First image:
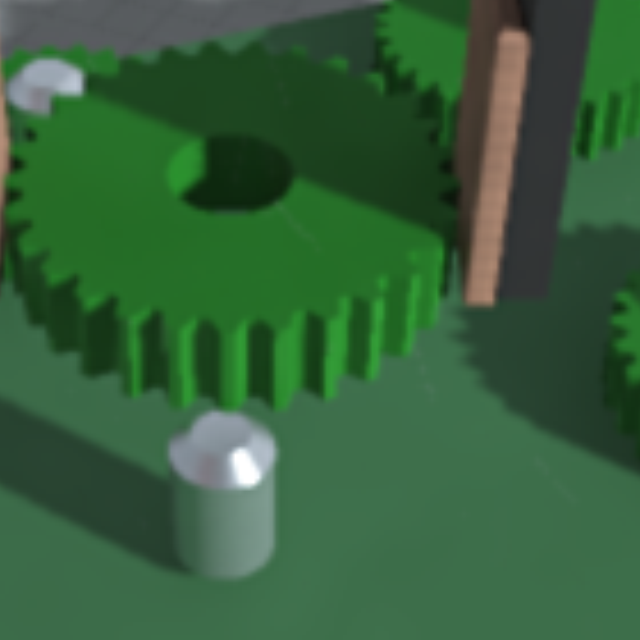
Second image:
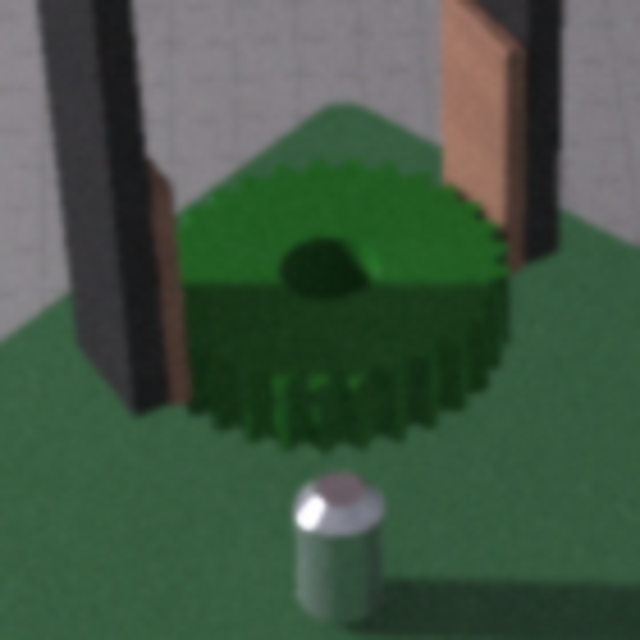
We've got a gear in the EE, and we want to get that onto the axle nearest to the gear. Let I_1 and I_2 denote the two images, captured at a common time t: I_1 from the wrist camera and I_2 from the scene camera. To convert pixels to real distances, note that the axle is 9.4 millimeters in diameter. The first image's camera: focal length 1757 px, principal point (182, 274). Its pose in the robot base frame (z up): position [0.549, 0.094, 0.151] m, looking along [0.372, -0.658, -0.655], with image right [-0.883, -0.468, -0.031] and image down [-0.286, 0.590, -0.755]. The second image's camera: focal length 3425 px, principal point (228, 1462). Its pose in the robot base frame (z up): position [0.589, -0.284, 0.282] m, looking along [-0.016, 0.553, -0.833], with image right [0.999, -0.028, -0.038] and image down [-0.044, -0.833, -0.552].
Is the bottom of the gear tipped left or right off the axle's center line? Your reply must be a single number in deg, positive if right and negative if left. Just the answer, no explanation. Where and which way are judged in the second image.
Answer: +1.5
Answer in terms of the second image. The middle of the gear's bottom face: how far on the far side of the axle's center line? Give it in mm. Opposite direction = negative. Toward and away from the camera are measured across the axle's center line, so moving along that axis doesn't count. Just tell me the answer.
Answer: -1.1
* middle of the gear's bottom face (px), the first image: (230, 252)
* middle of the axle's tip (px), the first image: (221, 433)
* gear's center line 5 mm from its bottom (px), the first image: (230, 204)
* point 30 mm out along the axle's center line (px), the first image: (214, 160)
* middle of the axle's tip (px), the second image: (339, 489)
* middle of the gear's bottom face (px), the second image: (331, 337)
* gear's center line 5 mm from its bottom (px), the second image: (329, 295)
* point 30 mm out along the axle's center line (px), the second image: (336, 247)
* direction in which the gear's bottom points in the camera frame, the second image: [0.06, 0.57, 0.82]
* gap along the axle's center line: 20.2 mm
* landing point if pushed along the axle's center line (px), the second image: (334, 497)
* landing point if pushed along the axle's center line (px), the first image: (233, 427)
